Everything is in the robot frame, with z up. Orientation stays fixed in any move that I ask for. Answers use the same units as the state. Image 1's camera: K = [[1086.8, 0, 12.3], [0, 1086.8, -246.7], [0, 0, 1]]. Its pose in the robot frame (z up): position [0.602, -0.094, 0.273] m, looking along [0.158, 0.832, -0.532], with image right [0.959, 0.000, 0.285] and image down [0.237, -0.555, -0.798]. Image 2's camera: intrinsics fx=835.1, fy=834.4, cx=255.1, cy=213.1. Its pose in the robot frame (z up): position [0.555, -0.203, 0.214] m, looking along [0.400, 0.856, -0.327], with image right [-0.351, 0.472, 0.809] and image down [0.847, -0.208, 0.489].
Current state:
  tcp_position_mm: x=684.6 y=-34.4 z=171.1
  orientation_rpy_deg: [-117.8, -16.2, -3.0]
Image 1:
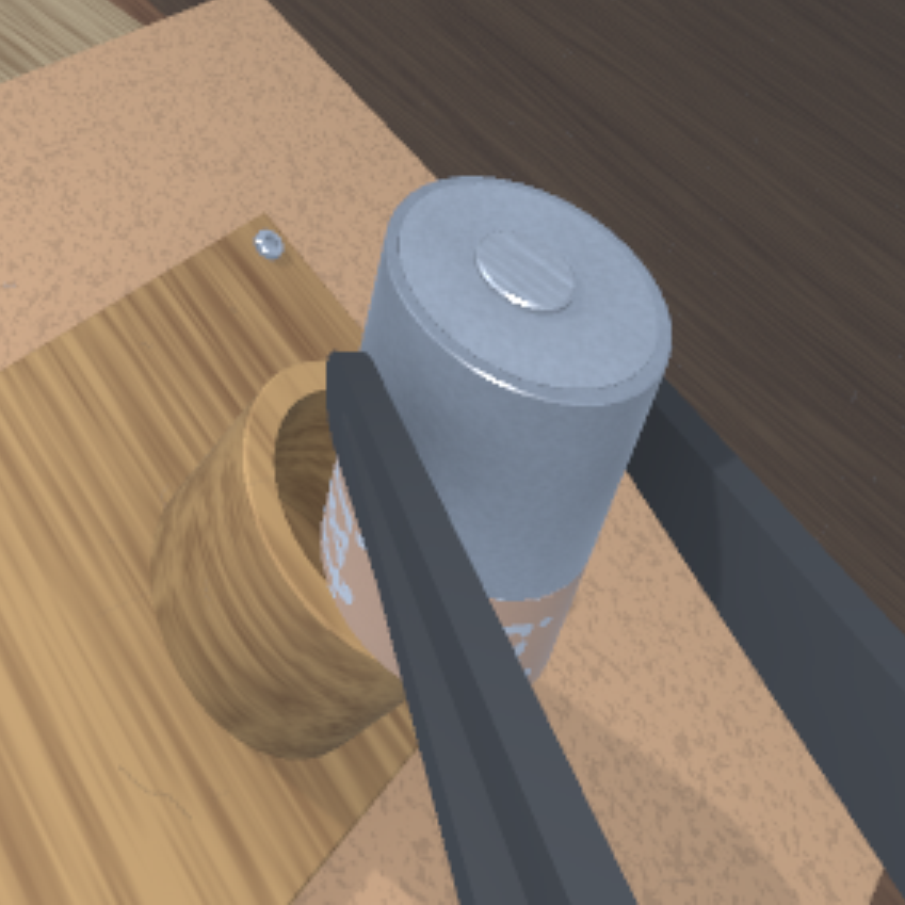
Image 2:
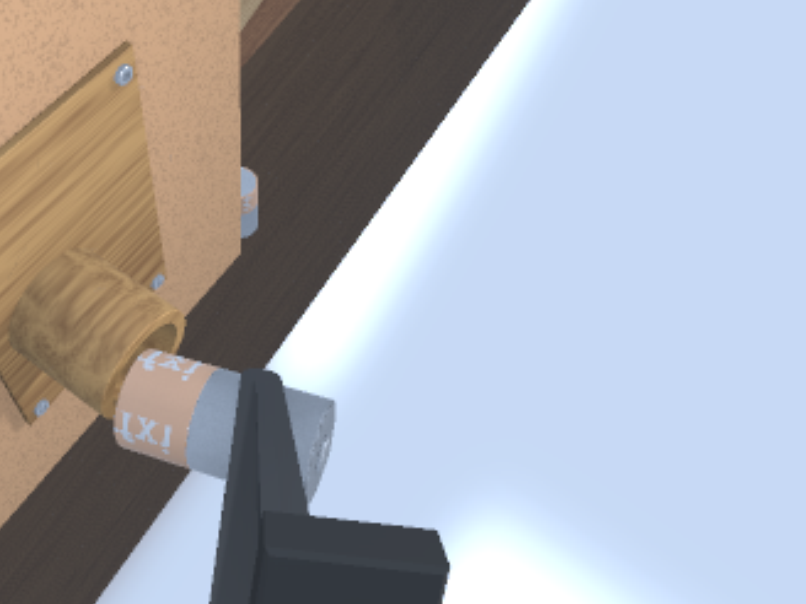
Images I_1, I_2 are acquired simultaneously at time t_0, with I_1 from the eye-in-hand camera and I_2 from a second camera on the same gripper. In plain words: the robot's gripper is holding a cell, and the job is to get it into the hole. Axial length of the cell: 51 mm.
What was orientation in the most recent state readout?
[-117.8, -16.2, -3.0]
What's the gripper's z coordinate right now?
171.1
